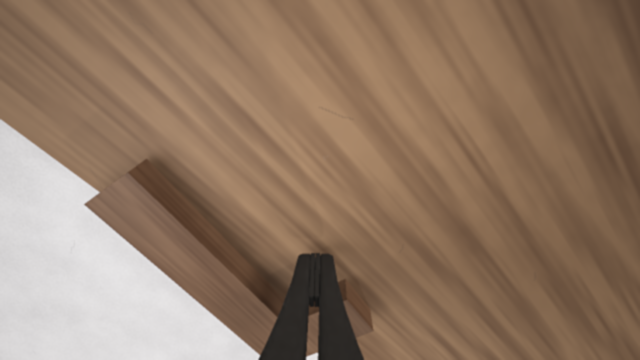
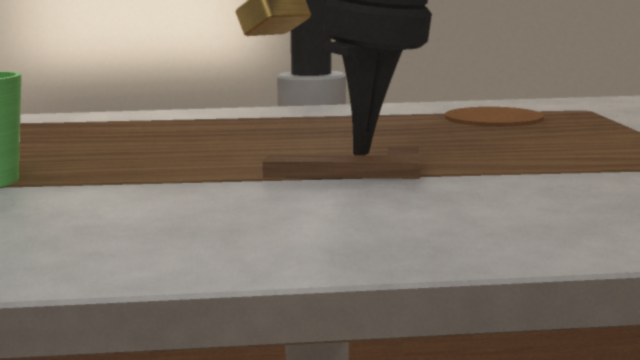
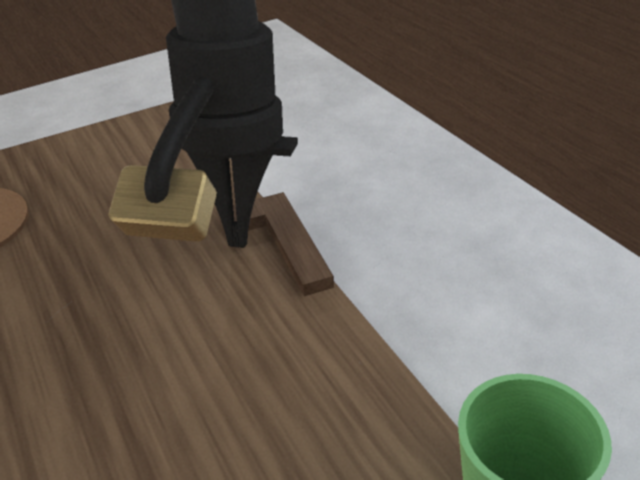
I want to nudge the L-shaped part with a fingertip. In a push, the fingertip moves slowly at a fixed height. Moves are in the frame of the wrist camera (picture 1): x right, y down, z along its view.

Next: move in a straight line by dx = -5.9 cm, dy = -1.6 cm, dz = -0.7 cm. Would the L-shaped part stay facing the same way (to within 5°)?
No.

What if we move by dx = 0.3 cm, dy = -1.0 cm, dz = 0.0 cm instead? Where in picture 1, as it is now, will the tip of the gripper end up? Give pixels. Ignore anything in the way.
(324, 233)
